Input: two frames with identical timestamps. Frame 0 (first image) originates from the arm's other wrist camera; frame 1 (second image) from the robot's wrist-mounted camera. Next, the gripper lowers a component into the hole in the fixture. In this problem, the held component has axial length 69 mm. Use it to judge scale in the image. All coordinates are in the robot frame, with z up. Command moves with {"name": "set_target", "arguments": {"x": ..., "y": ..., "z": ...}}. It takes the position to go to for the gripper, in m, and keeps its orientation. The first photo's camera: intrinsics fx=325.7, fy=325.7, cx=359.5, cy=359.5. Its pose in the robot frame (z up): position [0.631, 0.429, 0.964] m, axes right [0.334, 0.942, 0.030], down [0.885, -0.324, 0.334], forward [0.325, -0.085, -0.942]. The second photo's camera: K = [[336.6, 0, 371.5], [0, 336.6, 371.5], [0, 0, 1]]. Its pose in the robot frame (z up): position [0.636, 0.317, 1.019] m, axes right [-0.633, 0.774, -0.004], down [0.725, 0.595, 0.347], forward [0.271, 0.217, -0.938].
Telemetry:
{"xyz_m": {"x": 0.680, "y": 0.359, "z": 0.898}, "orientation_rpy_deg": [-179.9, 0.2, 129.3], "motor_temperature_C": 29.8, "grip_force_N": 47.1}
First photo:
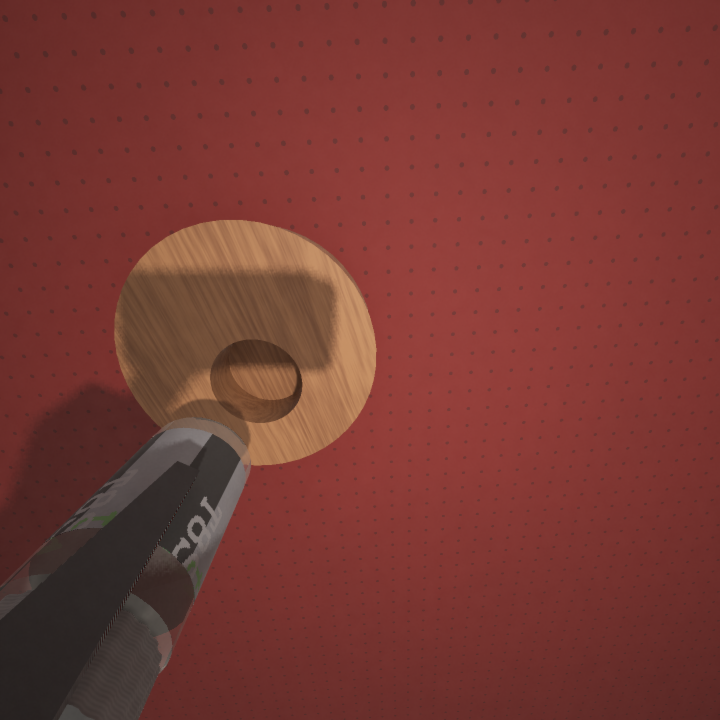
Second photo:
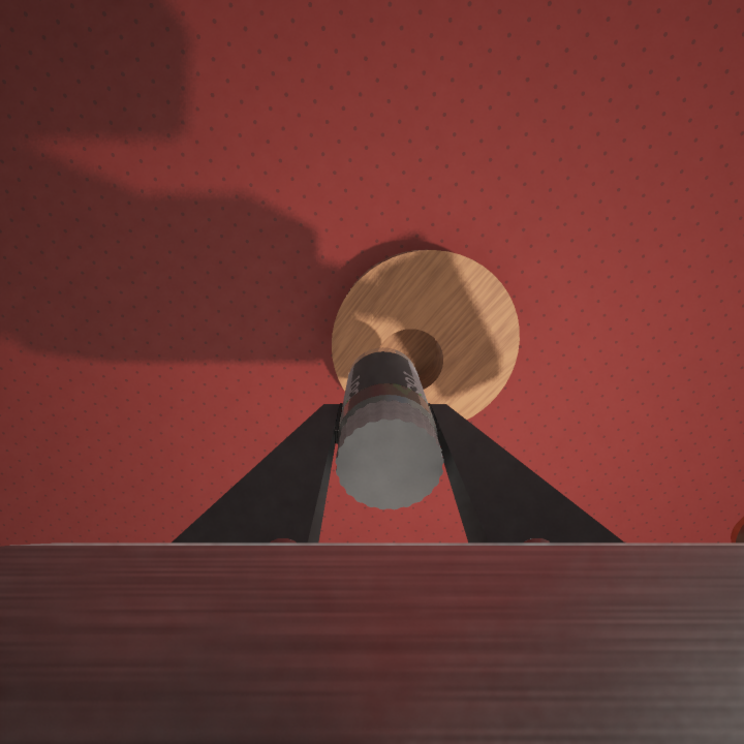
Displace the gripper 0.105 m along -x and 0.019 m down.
{"name": "set_target", "arguments": {"x": 0.575, "y": 0.359, "z": 0.879}}
